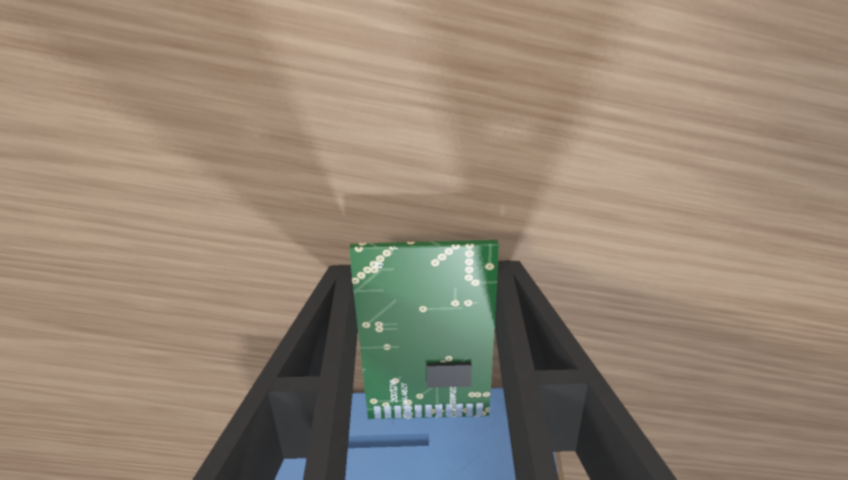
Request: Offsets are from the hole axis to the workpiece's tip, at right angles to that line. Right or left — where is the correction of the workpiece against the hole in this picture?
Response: Left
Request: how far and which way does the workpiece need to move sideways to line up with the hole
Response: 12.9 mm left
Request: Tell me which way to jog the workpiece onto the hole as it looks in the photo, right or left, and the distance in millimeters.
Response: Left, 12.9 millimeters
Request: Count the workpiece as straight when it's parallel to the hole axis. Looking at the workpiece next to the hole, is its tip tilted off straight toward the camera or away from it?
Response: Its tip is tilted off toward the camera.
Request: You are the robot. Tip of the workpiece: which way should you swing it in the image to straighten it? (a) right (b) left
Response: a
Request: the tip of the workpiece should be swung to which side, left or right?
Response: right
